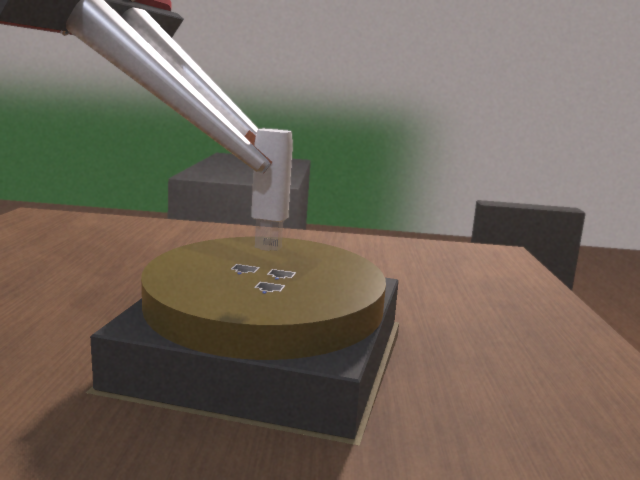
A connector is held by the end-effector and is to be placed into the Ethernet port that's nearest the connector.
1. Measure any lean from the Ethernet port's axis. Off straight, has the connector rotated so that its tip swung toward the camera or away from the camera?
Toward the camera
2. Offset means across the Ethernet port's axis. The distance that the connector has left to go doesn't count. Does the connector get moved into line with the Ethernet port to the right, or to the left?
right
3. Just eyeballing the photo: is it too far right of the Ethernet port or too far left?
It's too far left.
